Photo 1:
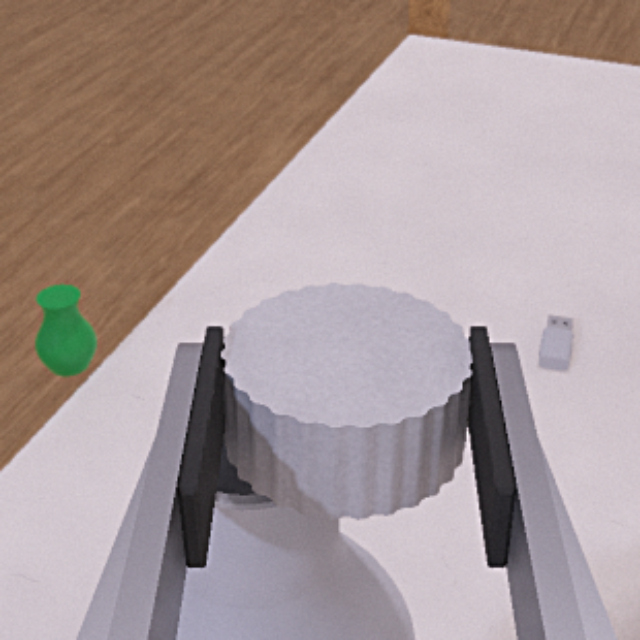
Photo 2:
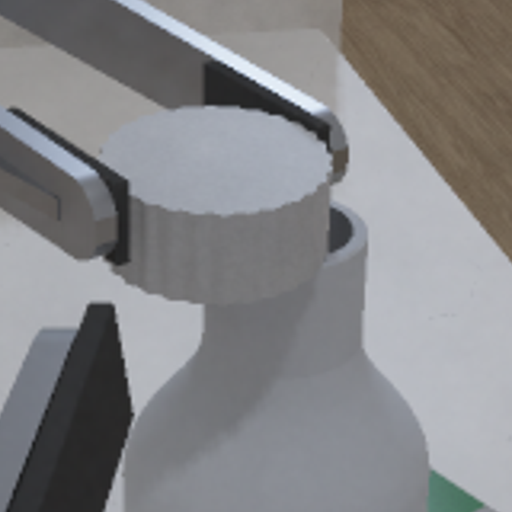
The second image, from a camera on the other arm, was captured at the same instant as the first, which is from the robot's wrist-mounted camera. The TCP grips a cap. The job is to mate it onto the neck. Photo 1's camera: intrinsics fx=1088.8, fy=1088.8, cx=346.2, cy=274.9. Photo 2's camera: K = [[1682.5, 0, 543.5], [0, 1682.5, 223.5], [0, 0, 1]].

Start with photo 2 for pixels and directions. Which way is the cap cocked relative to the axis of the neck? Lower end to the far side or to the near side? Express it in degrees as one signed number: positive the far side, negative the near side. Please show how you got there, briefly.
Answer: If it were straight, the cap would be seen about 61° from end-on
It's seen about 59° from end-on
Its back end leans 61 - 59 = 2° to the near side, so its lower end points to the far side
So: +2
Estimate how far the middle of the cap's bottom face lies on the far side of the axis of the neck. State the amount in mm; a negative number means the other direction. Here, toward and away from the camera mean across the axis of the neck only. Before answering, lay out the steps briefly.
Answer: Photo 2: lower end at (215, 244), neck at (286, 227)
Photo 1: lower end at (345, 435), neck at (249, 442)
Let g be the gap along the axis, d the offset away from photo 2's camera, and s the offset to the right in photo 2
s ≈ -9.4 mm
In photo 2 it looks -2.5 mm out along the axis: 0.88 g + 0.47 d + 0.01 s = -2.5
In photo 1 it looks 0.0 mm out along the axis: 0.75 g - 0.48 d + 0.45 s = 0.0
Solving: g = 1.1 mm, d = -7.1 mm
So: -7.1
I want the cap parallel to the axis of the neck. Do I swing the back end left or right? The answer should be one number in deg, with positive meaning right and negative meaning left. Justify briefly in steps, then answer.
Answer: Lower end at (215, 244)
10 mm back along its center line: (216, 178)
If it were straight, that would be at (216, 176)
The difference has a component of 0.6 px right
At about 7.86 px/mm, that's 0.6 / 7.86 = 0.1 mm
Its back end leans asin(0.1 / 10) = 1° that way, so its lower end points left
So: -1
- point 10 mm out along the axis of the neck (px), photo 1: (246, 378)
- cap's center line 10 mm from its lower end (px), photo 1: (347, 369)
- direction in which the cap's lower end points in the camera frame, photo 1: [-0.02, 0.86, 0.51]
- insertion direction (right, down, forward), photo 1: [-0.01, 0.84, 0.54]
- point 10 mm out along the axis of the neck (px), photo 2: (288, 162)
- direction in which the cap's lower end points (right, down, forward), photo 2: [-0.11, 0.86, 0.50]
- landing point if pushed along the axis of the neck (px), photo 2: (215, 251)
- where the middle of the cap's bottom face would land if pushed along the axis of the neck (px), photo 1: (345, 442)
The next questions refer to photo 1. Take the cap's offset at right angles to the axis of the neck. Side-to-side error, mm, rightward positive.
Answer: 11.8 mm
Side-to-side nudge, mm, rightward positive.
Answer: -11.8 mm
